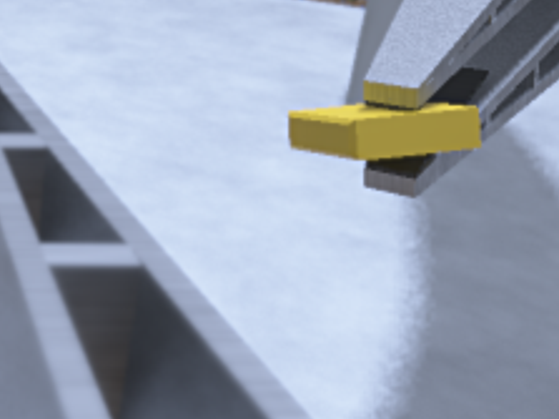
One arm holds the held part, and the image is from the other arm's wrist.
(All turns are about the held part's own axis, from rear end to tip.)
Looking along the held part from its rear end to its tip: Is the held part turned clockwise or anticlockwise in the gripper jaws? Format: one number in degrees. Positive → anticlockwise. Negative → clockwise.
-19
